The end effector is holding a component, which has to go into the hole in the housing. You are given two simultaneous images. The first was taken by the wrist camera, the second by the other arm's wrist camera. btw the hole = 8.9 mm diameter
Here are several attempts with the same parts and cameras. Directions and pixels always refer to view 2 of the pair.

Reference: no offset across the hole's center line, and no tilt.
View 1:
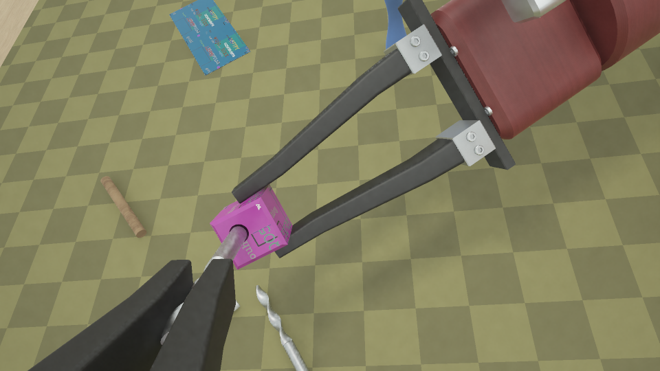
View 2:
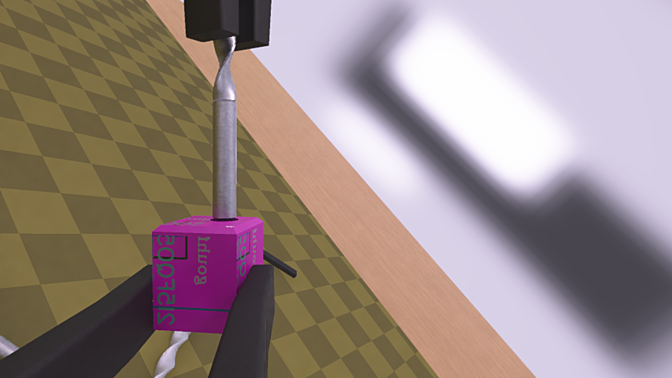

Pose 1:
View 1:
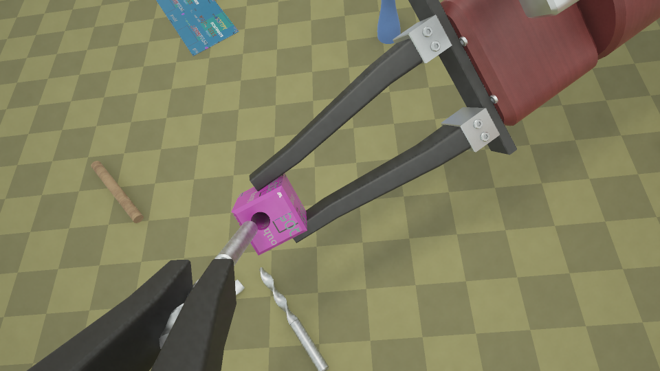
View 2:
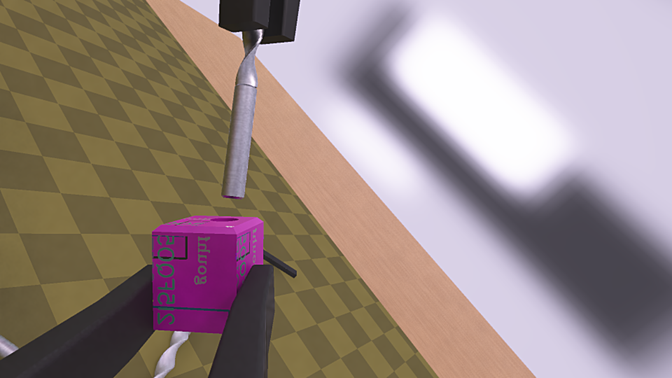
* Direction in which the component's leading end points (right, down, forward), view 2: [-0.10, 0.99, -0.08]

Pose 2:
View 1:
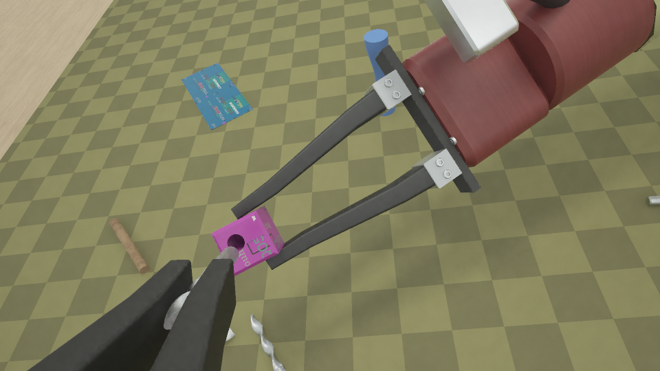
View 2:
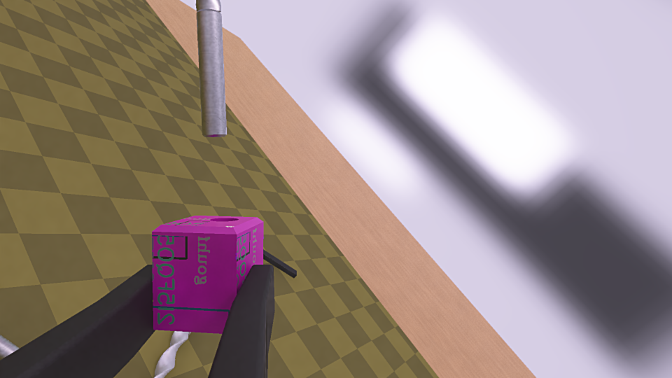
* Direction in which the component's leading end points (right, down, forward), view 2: [0.02, 0.99, 0.10]

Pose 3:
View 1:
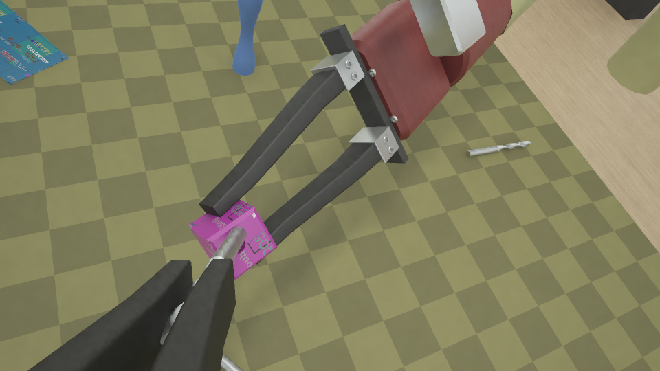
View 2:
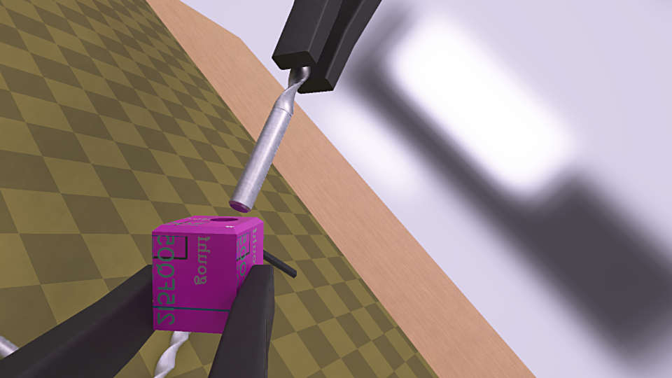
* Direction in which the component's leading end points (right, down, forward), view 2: [-0.30, 0.85, -0.43]

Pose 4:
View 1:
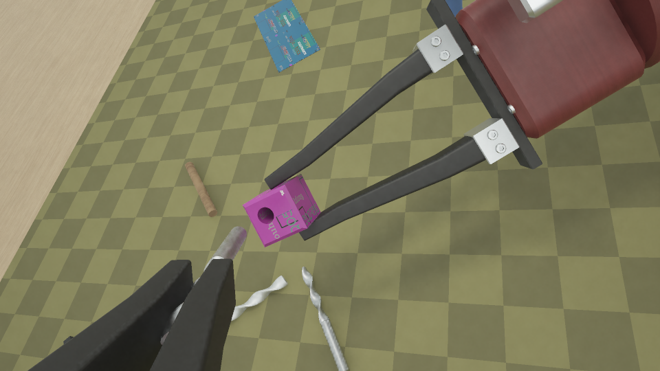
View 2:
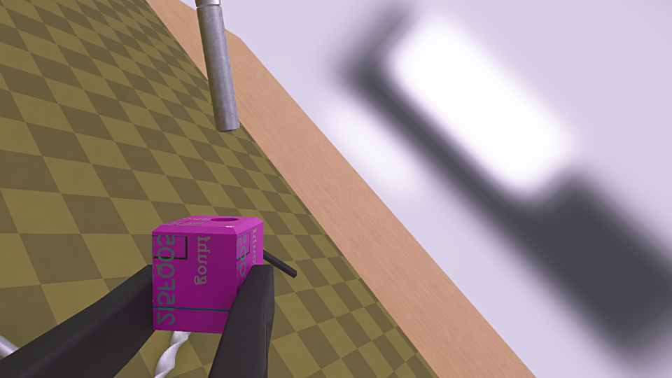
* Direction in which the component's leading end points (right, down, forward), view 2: [0.10, 0.97, 0.24]
